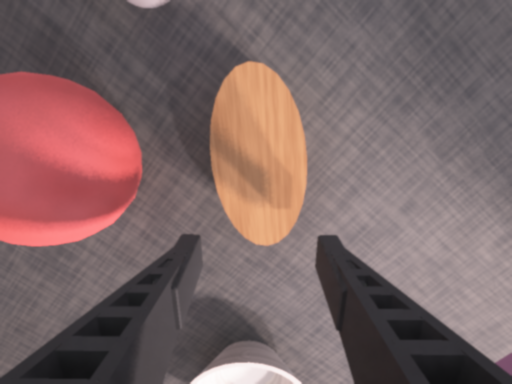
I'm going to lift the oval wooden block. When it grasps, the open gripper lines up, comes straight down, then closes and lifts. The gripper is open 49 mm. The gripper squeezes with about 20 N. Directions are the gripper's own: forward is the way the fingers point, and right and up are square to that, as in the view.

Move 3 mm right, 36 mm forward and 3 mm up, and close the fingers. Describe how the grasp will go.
It's held firmly, and lifts cleanly.

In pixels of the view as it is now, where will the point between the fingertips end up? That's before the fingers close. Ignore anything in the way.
(264, 211)

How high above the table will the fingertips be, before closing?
17 mm

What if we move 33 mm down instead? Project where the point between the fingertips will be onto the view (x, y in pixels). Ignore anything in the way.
(258, 312)
